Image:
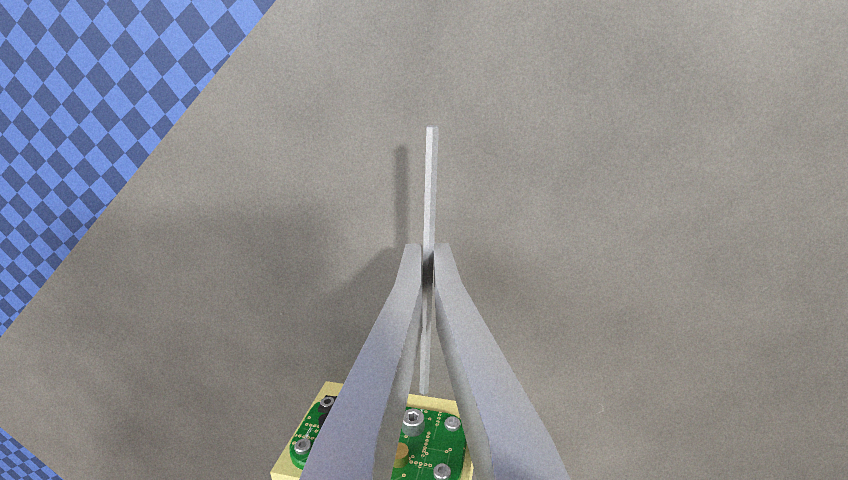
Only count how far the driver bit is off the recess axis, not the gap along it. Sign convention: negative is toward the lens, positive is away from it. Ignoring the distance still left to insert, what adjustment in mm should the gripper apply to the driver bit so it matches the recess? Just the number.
-1.5
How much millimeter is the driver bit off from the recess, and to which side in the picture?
3.9 mm to the right
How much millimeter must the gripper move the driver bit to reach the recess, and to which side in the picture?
3.9 mm to the left
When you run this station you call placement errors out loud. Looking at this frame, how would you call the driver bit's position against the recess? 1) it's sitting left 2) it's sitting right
2
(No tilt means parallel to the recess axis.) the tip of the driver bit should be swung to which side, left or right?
right
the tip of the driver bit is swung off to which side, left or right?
left
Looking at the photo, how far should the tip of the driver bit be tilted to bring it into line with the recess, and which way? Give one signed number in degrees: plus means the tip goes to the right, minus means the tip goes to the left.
2°
